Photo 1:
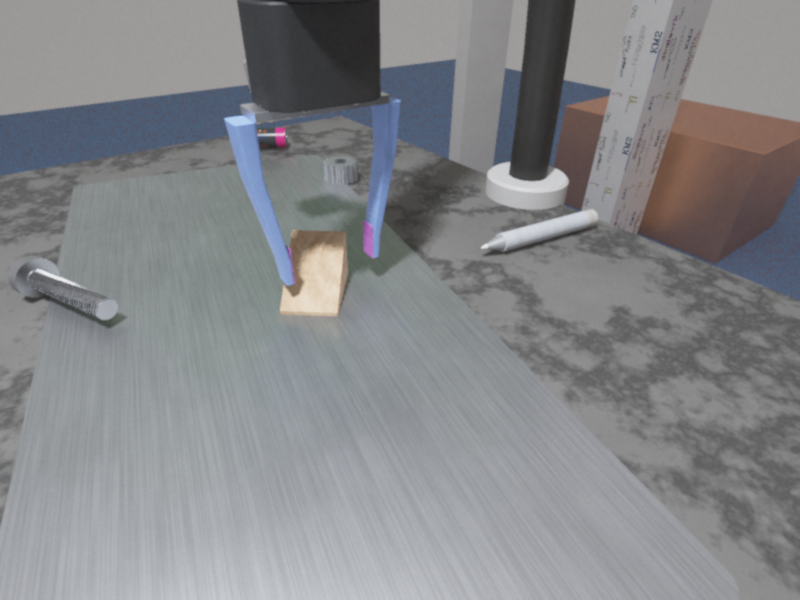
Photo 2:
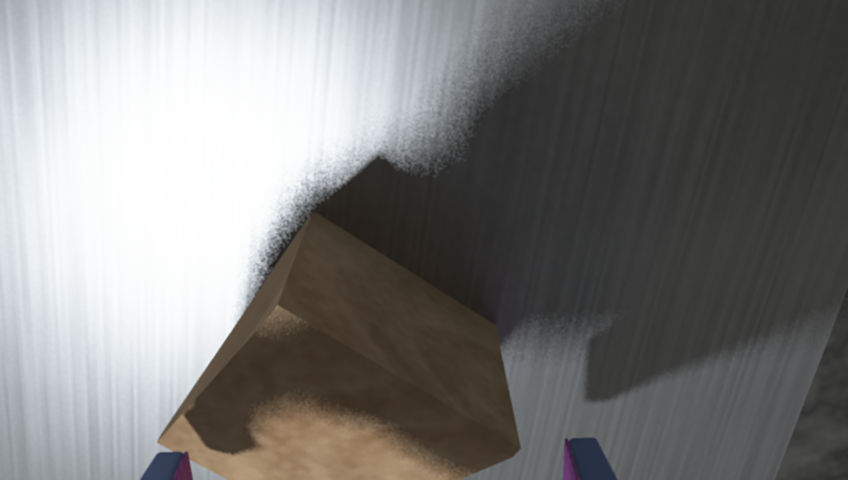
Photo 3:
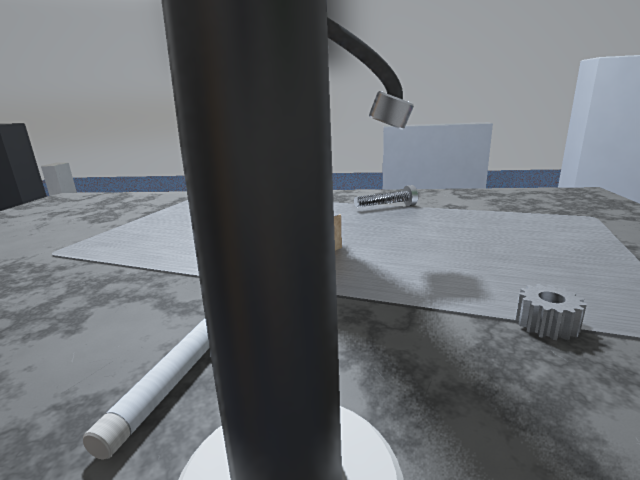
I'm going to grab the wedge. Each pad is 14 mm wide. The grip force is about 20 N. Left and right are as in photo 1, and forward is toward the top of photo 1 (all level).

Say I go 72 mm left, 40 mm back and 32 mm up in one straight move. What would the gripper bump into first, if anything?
The wedge
